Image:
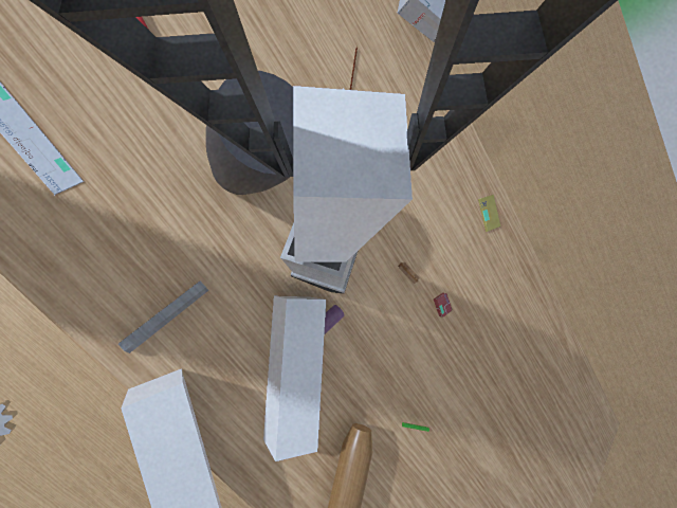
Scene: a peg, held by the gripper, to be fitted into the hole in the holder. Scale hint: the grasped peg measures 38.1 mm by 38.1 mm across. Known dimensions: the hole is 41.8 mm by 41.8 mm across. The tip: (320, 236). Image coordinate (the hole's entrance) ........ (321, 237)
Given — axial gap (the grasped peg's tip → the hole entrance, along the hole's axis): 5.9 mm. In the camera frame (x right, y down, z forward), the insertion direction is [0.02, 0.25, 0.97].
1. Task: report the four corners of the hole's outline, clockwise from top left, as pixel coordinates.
(305, 206), (355, 221), (338, 271), (286, 254)

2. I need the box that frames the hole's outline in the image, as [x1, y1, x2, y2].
[286, 206, 355, 271]

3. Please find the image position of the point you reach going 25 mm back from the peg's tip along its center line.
(323, 228)

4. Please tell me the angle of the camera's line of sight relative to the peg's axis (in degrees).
14

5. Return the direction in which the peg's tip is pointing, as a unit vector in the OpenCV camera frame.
[-0.14, 0.18, 0.97]

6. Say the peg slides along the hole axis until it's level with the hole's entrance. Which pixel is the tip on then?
(320, 239)

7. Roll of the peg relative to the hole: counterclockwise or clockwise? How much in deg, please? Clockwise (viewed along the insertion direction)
20° counterclockwise

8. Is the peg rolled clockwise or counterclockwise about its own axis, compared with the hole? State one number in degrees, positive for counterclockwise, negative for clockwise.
20

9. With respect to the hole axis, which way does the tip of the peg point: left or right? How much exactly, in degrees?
8° left

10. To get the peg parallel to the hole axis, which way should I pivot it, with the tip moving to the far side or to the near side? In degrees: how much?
6° to the near side
